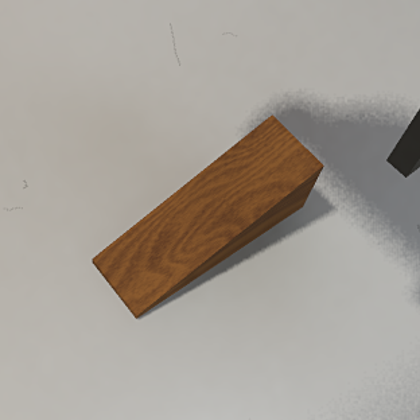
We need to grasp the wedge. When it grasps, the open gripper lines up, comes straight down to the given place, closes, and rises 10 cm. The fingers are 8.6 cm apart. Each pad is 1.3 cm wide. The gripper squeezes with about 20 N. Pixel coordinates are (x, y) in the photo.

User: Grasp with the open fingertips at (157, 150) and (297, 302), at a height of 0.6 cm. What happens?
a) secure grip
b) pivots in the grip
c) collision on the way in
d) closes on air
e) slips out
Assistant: a
